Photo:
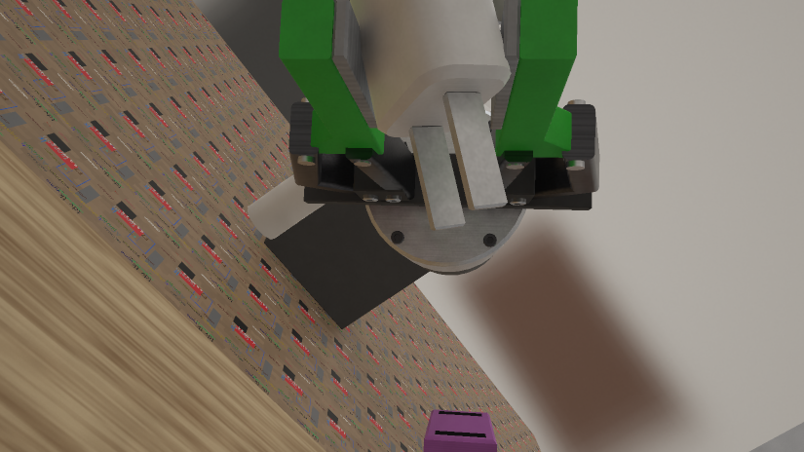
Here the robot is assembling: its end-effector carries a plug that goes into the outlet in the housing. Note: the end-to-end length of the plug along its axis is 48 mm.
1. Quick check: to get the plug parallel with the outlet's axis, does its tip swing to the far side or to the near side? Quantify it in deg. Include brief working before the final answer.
If it were straight, the plug would be seen about 99° from end-on
It's seen about 99° from end-on
Its rear end leans 99 - 99 = 0°
Answer: 0°
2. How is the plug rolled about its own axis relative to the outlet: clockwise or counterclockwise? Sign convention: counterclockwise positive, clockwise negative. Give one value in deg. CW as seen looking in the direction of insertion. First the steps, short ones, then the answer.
Across its tip, its midline runs from (451, 220) to (483, 216)
Matched to the outlet, that would run from (448, 223) to (486, 214)
So it's rolled about 31° counterclockwise
Answer: +31
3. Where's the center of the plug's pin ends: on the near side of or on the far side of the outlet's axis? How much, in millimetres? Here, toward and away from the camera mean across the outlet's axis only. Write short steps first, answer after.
Tip at (467, 218), outlet at (460, 423)
Gap along the axis ≈ 31.3 mm
Pushed straight in, it lands at (460, 414)
Its miss has a component of 8.3 px to the far side
Scale that way ≈ 1.48 px/mm
Offset = 8.3 / 1.48 = 5.6 mm
Answer: far side, 5.6 mm
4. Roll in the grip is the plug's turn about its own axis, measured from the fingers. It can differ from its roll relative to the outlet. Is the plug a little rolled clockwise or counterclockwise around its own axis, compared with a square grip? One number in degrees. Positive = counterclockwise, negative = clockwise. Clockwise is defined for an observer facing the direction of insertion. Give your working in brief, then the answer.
Across its tip, its midline runs from (451, 220) to (483, 216)
Square in the fingers, that would run from (448, 223) to (486, 214)
So it's rolled about 31° counterclockwise
Answer: +31
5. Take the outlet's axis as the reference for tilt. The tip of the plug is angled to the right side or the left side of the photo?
It is angled to the right side.
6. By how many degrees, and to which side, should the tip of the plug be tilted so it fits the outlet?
15° to the left
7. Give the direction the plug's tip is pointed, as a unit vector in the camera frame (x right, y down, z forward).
[0.21, 0.97, -0.12]
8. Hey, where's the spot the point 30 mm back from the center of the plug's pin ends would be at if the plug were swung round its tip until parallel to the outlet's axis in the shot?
(473, 43)
